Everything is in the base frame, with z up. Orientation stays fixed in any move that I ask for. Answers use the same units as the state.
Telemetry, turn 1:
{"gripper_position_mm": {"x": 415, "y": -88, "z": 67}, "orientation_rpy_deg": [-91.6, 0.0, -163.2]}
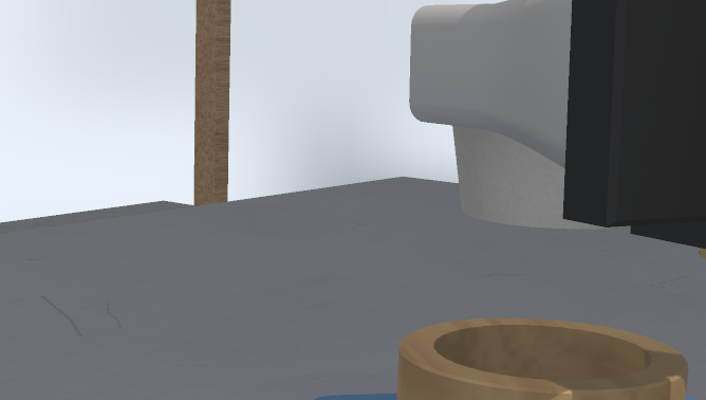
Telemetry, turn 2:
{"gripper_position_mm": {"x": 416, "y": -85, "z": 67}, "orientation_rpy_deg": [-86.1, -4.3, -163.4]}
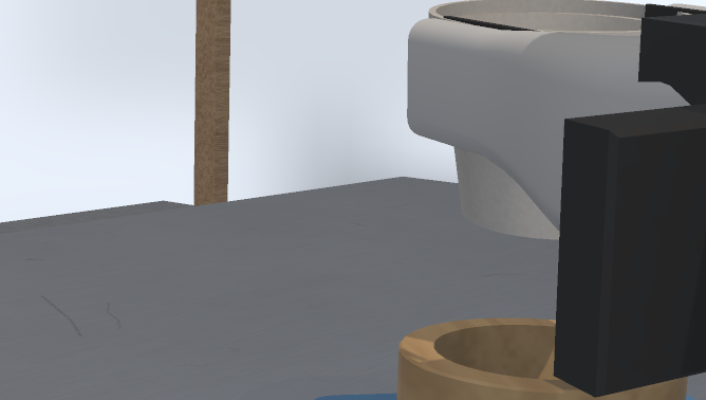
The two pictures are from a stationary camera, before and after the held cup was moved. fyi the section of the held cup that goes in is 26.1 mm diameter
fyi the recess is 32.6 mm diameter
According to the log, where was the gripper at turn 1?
{"x": 415, "y": -88, "z": 67}
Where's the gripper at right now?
{"x": 416, "y": -85, "z": 67}
